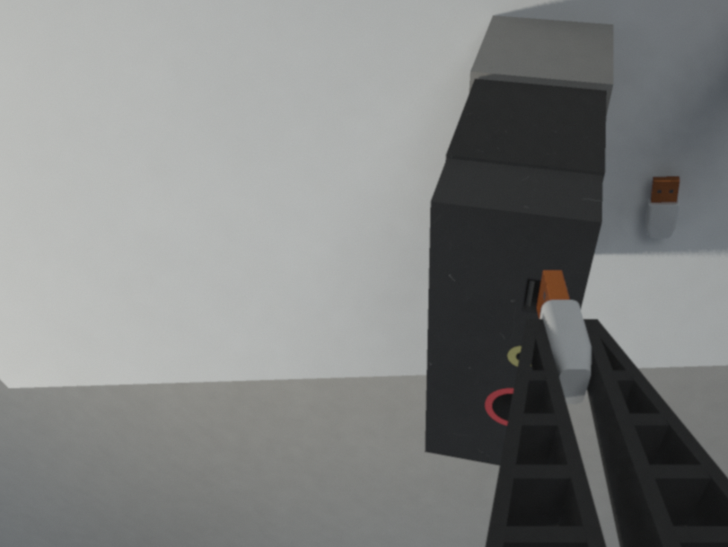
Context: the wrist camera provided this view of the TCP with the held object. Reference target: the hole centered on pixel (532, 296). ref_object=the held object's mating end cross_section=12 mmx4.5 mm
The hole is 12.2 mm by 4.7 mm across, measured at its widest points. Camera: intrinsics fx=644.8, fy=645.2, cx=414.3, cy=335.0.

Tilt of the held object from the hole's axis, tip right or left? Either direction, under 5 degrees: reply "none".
Left

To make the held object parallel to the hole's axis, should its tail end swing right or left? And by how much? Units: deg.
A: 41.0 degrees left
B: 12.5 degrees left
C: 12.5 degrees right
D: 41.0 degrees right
B

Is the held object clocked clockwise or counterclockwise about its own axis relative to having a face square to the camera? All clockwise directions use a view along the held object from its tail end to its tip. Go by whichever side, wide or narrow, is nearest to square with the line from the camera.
Clockwise

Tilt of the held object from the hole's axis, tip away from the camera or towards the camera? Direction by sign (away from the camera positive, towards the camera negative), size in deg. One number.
0.2

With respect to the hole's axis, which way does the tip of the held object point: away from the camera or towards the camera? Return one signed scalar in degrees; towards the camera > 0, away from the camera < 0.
-0.2

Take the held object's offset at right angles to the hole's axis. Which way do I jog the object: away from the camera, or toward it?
away

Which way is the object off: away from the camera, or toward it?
toward
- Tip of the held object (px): (548, 289)
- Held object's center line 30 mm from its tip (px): (570, 380)
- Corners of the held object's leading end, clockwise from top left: (542, 269), (562, 269), (554, 308), (536, 308)
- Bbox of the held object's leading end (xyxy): [536, 269, 562, 308]
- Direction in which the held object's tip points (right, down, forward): [0.00, -0.68, 0.73]
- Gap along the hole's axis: 24.7 mm
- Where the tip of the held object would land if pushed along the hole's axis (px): (555, 231)
